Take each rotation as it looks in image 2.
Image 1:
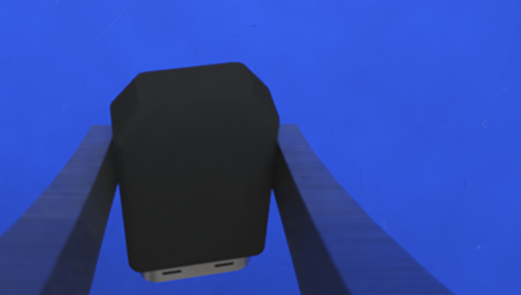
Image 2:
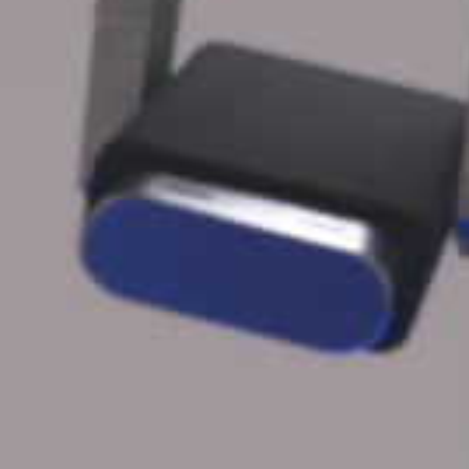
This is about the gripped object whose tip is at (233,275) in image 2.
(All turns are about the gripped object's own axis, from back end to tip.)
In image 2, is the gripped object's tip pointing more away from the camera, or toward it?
Toward
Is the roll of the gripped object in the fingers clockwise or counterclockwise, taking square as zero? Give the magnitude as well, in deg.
Clockwise, 9°
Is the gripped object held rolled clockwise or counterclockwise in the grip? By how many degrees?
Clockwise, 9°
